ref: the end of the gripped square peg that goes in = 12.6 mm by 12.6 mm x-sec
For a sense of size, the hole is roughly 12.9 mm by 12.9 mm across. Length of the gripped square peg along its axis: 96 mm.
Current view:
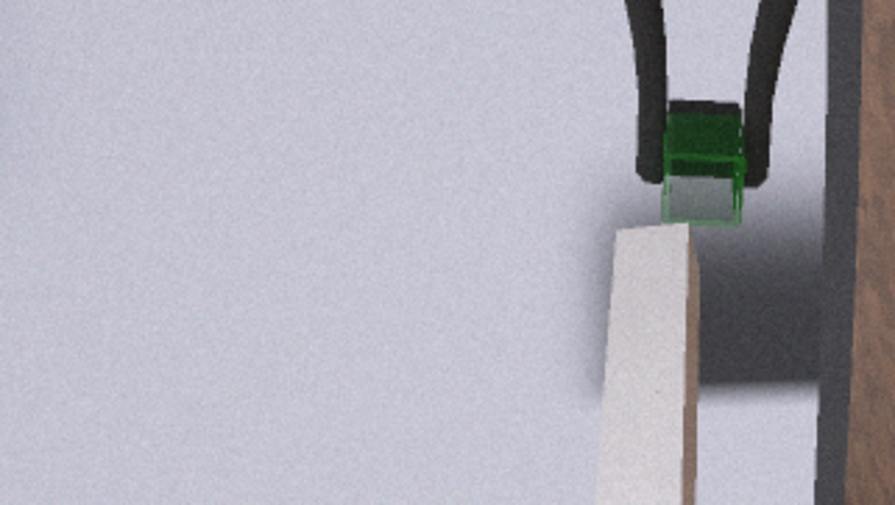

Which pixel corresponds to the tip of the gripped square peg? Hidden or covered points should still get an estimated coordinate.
[659, 249]
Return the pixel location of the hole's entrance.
[703, 190]
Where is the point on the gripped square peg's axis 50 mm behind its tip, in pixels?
[647, 492]
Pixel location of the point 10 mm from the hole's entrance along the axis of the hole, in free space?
[703, 214]
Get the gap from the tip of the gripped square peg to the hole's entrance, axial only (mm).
21.5 mm
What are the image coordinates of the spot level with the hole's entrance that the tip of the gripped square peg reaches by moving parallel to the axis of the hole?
[662, 195]
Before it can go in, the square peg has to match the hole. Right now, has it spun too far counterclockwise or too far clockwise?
counterclockwise
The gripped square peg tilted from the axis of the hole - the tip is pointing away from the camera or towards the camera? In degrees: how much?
towards, 18 degrees
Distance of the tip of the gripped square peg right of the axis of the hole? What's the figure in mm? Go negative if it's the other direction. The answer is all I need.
-7.8
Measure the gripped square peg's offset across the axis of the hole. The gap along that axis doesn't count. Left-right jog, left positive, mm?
-7.8 mm
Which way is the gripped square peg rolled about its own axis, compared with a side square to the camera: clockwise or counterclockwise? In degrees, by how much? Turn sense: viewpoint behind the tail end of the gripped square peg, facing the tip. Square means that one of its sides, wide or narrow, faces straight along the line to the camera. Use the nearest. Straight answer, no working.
counterclockwise, 12 degrees
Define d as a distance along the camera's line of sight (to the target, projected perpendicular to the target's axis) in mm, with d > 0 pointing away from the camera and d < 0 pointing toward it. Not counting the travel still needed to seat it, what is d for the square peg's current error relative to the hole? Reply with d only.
1.2
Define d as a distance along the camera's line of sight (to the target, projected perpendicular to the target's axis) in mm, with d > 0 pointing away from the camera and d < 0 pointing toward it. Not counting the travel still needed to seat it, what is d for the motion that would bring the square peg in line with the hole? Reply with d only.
-1.2
